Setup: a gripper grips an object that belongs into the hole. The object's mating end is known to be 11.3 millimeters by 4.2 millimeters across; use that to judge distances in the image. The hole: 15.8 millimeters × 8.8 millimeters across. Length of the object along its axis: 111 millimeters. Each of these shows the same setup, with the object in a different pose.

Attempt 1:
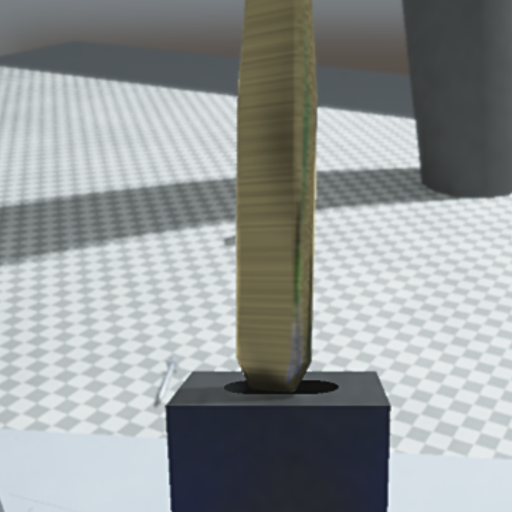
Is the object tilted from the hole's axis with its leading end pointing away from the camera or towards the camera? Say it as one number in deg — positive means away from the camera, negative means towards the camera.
-6
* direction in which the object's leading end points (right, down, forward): [-0.02, 0.99, 0.16]
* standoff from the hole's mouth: 0 mm

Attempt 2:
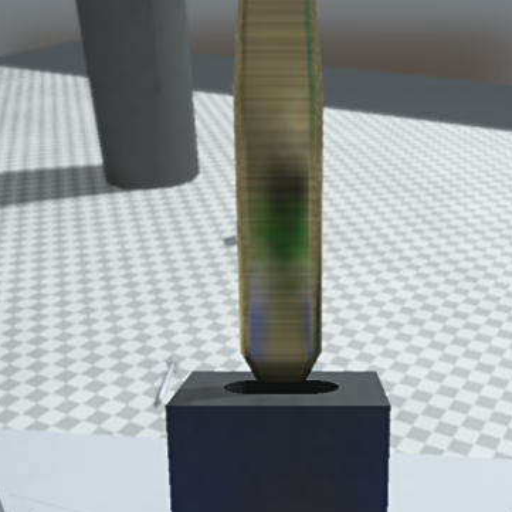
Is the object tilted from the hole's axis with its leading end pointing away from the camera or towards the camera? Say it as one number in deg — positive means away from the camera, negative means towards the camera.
0
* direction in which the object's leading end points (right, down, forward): [0.00, 0.97, 0.26]
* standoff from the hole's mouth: 1 mm

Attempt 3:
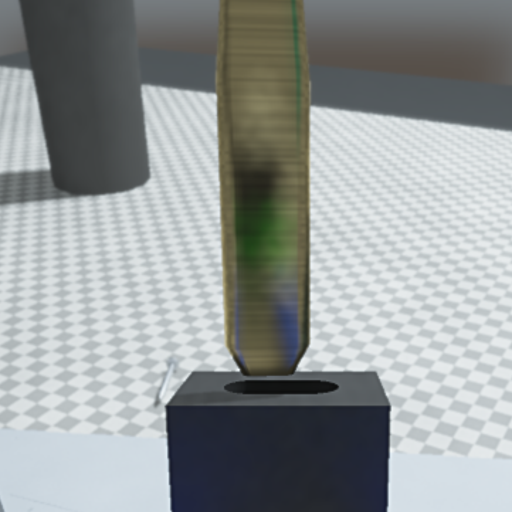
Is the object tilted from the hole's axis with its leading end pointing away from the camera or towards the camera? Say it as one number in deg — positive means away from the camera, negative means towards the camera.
0
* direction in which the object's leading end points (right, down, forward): [0.00, 0.97, 0.26]
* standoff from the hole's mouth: 2 mm

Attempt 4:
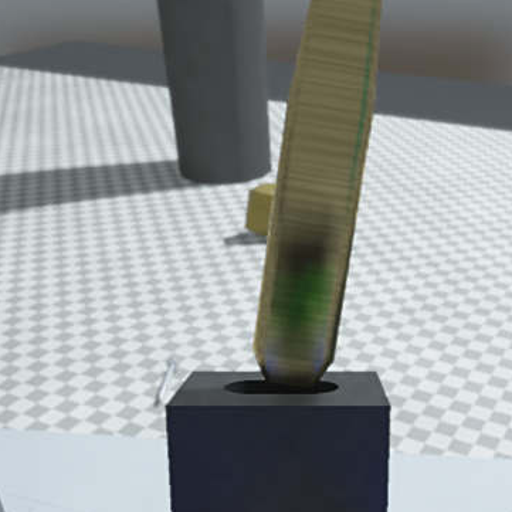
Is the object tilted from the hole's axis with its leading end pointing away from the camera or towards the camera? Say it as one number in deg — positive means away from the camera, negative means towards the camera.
-7
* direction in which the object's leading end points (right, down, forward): [-0.15, 0.98, 0.14]
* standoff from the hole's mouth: 1 mm

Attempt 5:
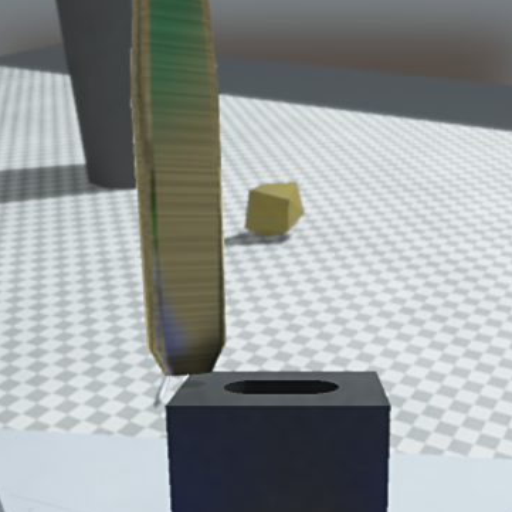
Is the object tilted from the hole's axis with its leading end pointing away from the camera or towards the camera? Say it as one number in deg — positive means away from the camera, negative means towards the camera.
0
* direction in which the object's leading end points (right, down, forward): [0.00, 0.97, 0.26]
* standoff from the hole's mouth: 2 mm

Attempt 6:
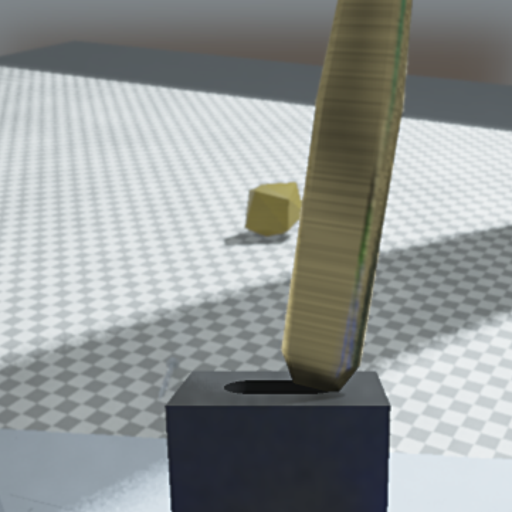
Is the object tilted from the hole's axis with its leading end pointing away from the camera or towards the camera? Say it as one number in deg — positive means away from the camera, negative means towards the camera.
-1
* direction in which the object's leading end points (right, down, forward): [-0.15, 0.96, 0.24]
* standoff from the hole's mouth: 1 mm

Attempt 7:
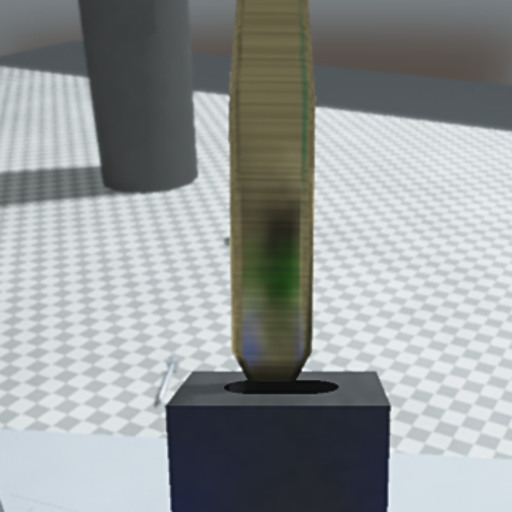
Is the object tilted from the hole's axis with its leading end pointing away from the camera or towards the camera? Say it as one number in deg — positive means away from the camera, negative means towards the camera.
-4
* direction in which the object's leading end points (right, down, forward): [-0.01, 0.98, 0.19]
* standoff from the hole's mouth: 1 mm

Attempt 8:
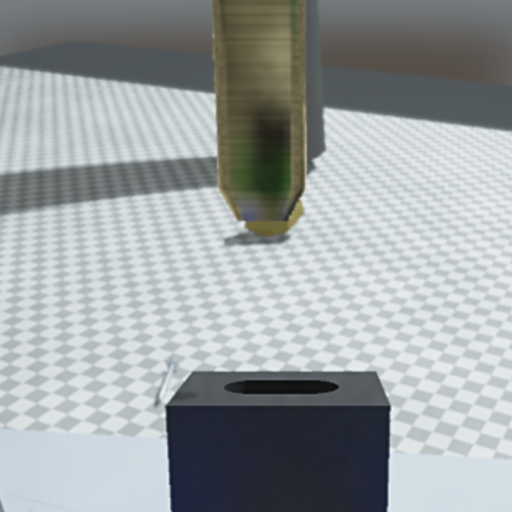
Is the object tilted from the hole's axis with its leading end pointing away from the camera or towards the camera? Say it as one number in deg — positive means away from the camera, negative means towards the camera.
0
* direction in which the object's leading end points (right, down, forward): [0.00, 0.97, 0.26]
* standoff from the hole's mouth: 22 mm
